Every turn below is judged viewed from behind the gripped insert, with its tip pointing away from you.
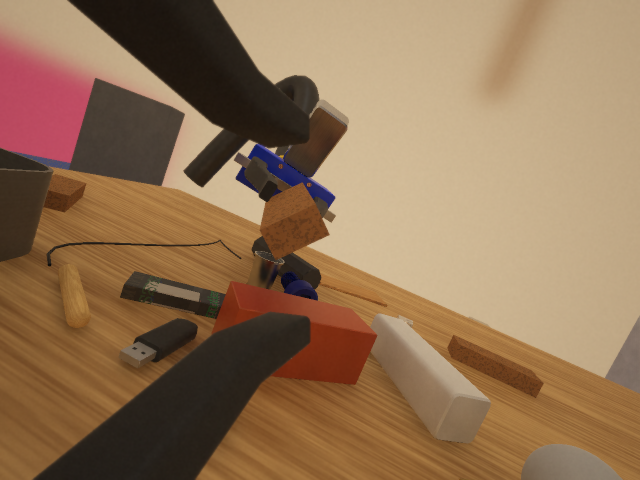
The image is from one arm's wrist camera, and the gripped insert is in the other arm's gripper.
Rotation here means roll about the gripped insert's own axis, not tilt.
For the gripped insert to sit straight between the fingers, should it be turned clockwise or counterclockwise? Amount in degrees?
32 degrees clockwise
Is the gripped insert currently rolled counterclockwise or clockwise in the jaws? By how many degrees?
32 degrees counterclockwise
